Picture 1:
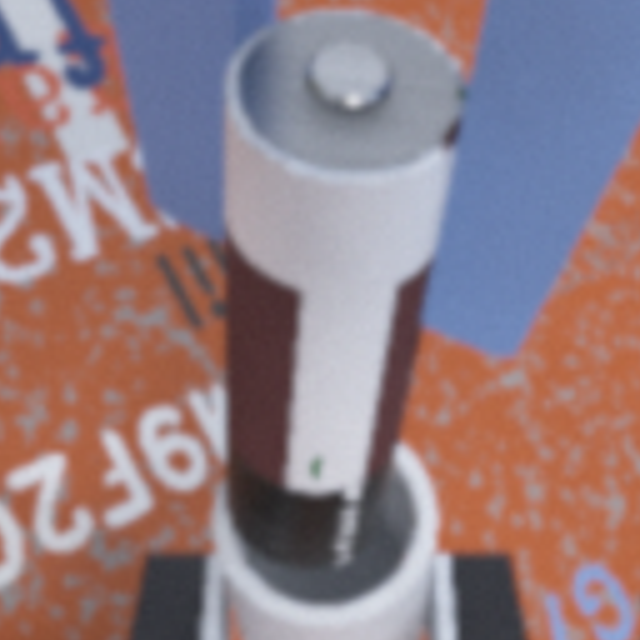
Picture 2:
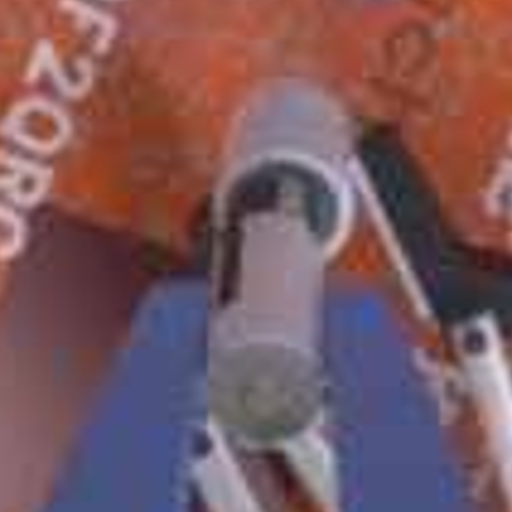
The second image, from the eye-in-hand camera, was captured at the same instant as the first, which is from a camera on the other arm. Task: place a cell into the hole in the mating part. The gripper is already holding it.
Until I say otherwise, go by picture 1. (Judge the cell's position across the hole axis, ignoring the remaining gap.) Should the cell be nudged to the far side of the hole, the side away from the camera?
No
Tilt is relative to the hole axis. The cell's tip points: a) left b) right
a
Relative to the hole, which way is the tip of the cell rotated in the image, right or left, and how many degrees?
Left, 6 degrees
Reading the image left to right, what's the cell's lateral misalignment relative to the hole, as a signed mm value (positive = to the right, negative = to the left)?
-1.6 mm
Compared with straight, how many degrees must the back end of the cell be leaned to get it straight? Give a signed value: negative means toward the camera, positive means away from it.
-5°
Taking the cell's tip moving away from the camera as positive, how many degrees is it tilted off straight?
-5°
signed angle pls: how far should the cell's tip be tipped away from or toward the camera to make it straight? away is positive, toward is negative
+5°
